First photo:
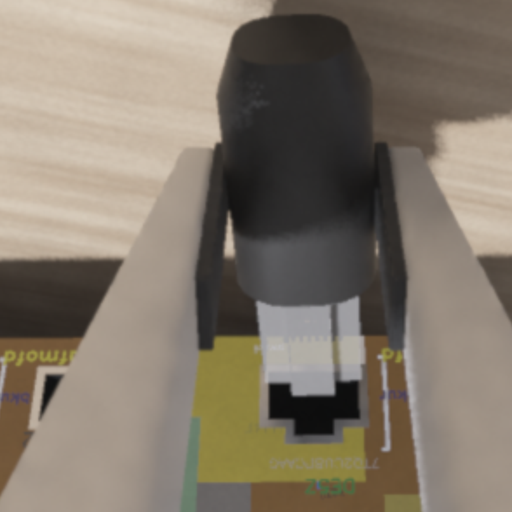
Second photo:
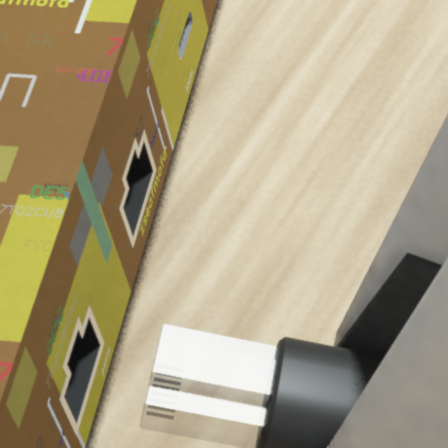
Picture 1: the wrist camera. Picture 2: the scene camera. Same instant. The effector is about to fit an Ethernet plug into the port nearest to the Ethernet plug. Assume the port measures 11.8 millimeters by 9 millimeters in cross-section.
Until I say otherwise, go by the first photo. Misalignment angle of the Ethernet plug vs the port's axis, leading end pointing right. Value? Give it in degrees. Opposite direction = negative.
2

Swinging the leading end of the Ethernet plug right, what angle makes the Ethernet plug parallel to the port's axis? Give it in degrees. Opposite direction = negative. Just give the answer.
-2

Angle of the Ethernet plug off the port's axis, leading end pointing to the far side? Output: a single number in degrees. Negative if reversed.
-17

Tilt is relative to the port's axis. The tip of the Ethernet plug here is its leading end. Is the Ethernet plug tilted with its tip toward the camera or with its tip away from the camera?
It's tilted 17° with its tip toward the camera.

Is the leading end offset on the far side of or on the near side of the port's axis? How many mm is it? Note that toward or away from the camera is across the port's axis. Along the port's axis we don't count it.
0 mm
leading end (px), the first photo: (313, 363)
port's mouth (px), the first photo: (313, 395)
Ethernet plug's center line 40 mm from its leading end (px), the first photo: (293, 84)
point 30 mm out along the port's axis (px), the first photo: (312, 270)
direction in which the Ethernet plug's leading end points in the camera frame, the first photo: [0.06, 0.81, 0.59]
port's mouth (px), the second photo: (82, 370)
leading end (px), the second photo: (150, 375)
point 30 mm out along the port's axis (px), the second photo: (315, 389)
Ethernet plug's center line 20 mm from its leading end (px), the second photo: (305, 405)
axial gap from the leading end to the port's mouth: 9 mm
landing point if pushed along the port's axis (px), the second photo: (82, 370)
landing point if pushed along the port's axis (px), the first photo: (313, 395)

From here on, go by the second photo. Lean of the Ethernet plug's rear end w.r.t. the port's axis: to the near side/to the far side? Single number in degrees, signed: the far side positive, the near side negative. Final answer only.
16
